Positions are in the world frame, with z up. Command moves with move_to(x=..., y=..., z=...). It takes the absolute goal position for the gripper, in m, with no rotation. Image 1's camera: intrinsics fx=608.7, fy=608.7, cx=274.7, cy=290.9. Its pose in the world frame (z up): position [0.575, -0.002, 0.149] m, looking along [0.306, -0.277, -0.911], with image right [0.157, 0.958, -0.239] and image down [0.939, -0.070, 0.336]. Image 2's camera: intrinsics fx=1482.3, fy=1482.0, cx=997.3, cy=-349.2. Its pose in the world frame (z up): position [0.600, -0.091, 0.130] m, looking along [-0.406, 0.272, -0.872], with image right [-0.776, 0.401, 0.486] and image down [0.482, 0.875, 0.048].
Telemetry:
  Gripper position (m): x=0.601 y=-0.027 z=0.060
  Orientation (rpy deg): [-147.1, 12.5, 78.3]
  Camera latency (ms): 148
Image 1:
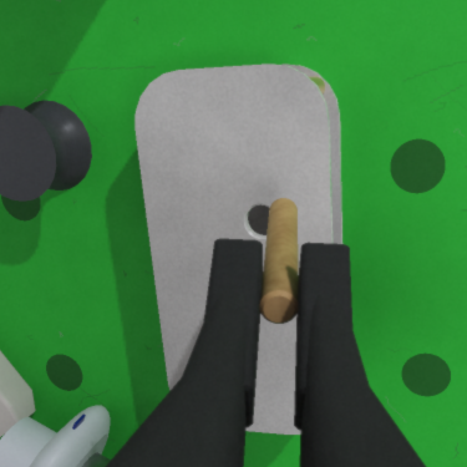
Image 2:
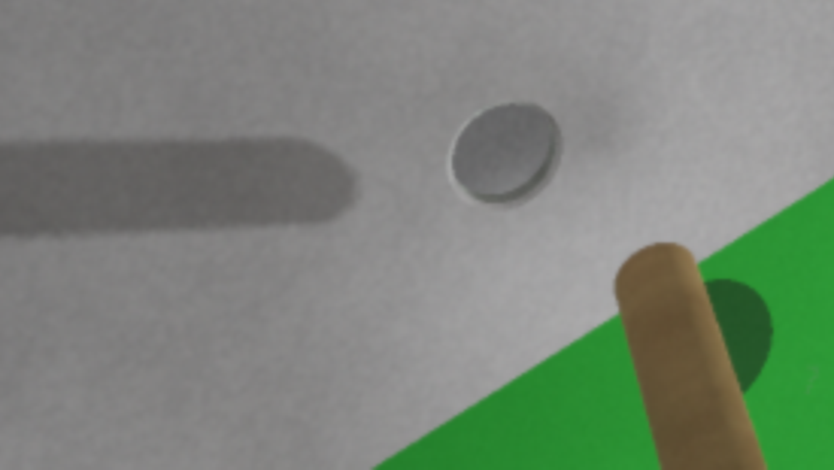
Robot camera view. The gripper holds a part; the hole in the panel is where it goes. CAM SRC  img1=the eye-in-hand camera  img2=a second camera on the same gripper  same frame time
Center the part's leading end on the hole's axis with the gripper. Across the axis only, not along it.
move_to(x=0.605, y=-0.036, z=0.060)

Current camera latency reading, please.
148 ms

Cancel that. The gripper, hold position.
move_to(x=0.601, y=-0.027, z=0.060)
